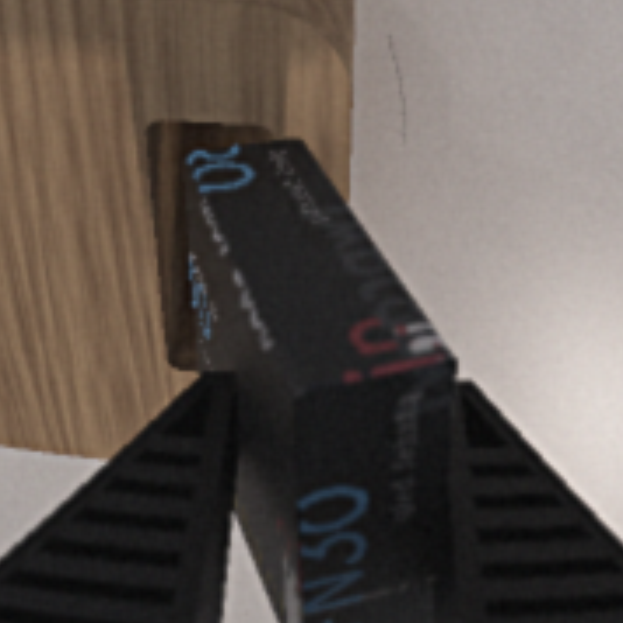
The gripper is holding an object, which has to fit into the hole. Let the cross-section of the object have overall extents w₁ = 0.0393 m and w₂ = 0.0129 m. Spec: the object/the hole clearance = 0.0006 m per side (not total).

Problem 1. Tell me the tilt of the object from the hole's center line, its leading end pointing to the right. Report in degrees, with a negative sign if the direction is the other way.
-19

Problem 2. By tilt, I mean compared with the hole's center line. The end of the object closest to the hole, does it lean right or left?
It leans left.

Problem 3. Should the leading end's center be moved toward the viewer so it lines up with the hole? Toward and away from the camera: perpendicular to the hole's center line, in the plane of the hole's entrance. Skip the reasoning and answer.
no

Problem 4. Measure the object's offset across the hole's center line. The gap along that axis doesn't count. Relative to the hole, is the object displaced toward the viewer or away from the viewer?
Toward the viewer

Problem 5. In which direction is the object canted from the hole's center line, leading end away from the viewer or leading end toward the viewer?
away

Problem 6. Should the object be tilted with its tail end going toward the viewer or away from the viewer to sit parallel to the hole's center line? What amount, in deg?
away, 11°
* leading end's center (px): (250, 299)
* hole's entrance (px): (215, 261)
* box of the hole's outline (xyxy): [144, 118, 276, 377]
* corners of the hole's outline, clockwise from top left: (144, 118), (273, 125), (276, 377), (168, 369)
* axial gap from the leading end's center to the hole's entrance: 9.2 mm
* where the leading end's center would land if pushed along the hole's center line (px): (257, 245)
